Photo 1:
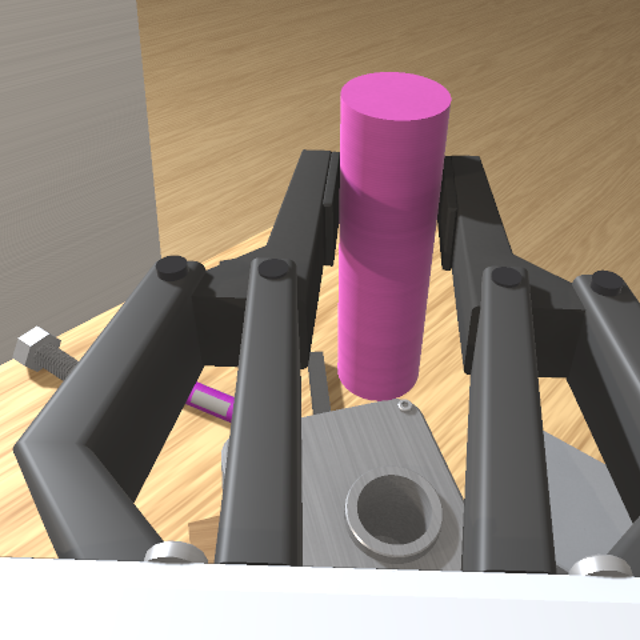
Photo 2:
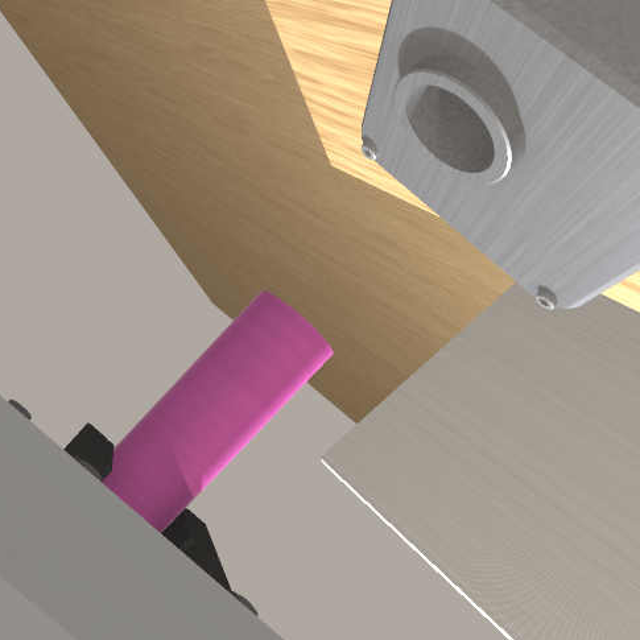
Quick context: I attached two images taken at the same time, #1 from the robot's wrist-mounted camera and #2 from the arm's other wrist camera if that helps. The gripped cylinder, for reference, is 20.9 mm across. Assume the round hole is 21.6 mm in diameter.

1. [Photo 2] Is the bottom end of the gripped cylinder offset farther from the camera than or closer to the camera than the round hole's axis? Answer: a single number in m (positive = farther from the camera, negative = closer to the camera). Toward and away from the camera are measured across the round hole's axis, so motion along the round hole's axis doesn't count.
0.0129
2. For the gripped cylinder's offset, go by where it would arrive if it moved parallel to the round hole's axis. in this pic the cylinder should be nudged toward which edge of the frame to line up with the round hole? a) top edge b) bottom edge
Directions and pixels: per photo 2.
a
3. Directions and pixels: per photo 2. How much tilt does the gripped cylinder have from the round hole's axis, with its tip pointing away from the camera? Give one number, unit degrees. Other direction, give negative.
-1
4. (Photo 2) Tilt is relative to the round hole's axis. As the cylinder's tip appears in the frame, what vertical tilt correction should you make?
Tip tilted down
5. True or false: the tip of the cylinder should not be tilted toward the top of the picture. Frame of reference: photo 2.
True
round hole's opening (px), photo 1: (394, 508)
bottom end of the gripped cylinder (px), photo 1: (378, 368)
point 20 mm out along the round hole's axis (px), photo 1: (404, 466)
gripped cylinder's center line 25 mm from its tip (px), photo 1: (383, 296)
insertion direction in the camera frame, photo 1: [-0.12, 0.79, 0.60]
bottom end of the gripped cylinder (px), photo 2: (296, 323)
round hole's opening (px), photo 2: (448, 130)
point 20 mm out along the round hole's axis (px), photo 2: (371, 201)
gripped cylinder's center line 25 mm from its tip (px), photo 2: (217, 405)
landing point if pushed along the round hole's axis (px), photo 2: (451, 180)
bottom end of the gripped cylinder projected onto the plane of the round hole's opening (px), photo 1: (360, 470)
